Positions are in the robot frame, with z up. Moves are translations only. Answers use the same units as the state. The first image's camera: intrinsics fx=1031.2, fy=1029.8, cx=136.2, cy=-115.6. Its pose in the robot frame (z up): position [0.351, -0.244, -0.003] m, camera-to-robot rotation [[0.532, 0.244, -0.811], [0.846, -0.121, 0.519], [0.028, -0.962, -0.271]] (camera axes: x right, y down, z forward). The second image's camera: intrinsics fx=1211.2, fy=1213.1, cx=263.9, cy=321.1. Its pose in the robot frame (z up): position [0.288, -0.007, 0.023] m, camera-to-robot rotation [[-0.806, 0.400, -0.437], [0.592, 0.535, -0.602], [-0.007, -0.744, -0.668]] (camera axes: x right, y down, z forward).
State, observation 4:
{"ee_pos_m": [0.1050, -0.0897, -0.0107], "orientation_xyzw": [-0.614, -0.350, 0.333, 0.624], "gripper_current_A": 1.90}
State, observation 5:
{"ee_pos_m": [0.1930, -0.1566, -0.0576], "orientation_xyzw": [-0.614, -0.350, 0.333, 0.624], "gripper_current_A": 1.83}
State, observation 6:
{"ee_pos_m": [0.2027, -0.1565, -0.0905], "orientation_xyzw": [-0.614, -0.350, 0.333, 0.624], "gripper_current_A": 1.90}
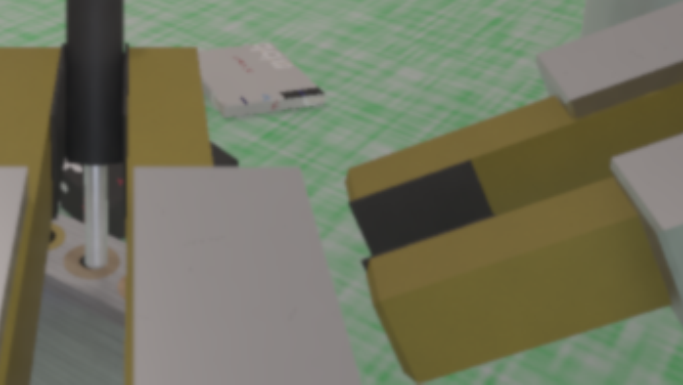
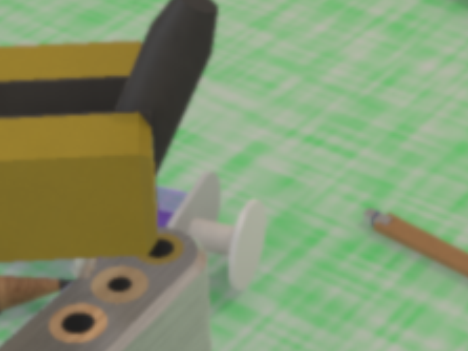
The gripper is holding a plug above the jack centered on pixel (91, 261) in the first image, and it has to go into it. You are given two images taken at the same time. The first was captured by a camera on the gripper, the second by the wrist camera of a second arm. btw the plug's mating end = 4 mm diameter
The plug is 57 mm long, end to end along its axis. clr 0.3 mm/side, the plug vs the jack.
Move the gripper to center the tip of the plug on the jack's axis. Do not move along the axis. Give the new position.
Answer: [0.1964, -0.1537, -0.0905]
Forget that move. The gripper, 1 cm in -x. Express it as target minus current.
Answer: [-0.0100, 0.0000, 0.0000]
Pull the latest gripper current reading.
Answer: 1.90 A
